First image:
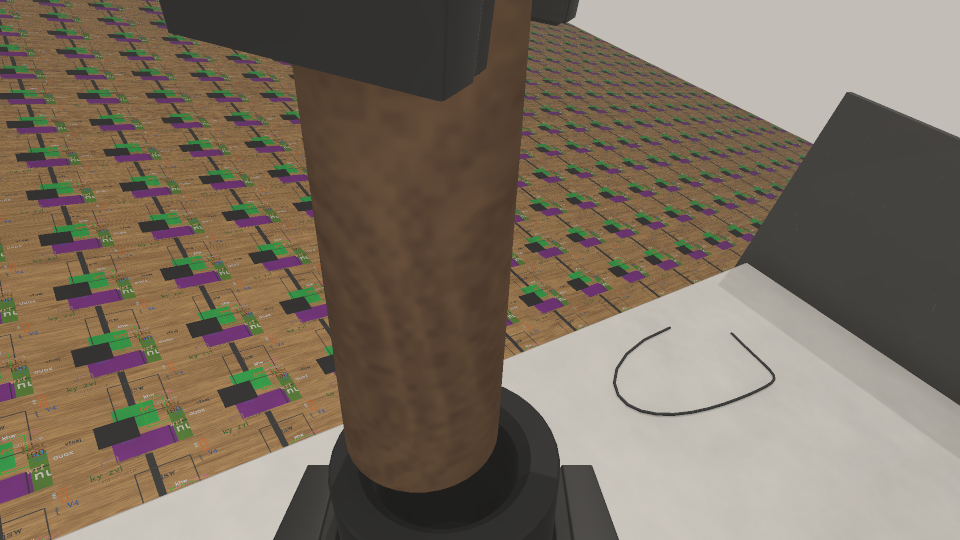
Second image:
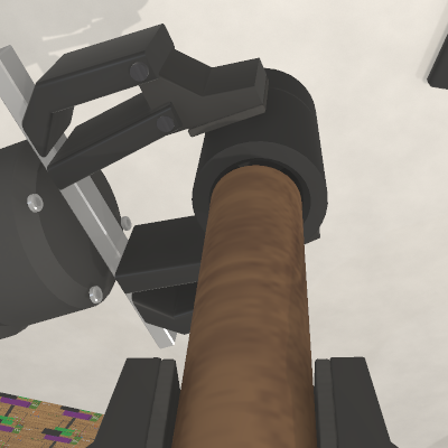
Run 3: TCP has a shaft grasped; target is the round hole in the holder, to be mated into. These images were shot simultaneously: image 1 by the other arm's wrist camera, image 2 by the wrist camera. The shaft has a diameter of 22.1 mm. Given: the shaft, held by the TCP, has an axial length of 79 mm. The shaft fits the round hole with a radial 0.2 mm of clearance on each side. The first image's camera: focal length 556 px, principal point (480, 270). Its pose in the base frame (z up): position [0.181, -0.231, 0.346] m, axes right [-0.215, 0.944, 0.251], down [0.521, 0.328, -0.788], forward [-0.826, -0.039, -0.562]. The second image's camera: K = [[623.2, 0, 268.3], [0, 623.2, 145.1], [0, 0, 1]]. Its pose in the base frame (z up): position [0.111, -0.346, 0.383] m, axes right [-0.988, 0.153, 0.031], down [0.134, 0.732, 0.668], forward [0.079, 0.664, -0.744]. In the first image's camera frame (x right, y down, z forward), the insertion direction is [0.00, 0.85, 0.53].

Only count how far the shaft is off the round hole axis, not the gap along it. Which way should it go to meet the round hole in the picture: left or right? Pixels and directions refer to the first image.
Right

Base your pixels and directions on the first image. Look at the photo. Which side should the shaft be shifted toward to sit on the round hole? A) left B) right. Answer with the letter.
B

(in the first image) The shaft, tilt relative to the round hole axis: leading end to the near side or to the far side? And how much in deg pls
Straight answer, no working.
1 degree to the far side

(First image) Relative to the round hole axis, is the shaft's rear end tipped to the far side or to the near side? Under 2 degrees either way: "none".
none

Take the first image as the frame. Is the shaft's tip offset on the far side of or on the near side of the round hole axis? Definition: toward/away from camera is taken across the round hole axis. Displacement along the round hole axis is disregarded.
Far side

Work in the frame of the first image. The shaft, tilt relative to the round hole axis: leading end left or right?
Left

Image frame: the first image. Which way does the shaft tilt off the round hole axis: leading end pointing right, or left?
Left
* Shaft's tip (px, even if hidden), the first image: (422, 431)
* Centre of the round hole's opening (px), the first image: (445, 453)
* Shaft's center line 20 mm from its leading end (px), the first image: (419, 325)
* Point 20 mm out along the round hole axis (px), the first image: (440, 351)
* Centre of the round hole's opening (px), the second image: (259, 202)
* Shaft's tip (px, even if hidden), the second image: (256, 201)
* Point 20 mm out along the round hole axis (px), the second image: (257, 250)
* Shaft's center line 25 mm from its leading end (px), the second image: (253, 268)
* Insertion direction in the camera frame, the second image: [0.01, -0.46, 0.89]
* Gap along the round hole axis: 4 mm
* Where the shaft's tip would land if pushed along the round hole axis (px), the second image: (256, 192)
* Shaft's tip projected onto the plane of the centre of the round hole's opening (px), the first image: (424, 451)

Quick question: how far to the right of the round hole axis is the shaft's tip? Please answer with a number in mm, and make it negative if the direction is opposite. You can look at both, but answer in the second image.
-1

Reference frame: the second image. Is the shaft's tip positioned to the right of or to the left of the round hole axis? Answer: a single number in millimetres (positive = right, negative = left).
-1
